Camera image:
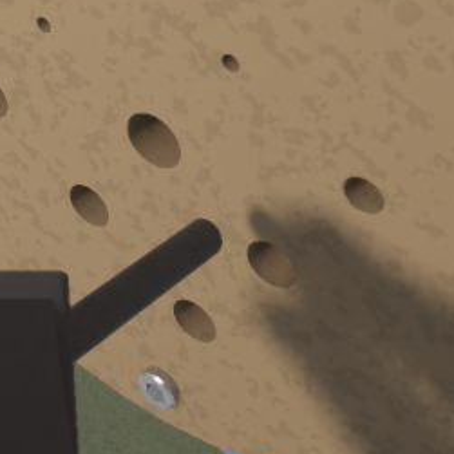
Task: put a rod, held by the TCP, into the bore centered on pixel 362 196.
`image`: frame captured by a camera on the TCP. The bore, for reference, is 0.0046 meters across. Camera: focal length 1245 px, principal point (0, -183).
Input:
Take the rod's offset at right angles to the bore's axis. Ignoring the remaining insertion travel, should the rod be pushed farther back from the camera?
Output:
No.
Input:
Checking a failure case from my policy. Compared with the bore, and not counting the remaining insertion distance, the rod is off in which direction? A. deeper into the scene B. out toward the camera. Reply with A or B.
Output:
A
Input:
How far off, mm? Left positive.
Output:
10 mm
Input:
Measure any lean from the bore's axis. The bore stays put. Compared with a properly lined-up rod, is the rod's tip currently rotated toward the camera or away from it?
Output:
The tip is rotated 17° away from the camera.
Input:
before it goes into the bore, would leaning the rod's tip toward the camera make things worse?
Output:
no
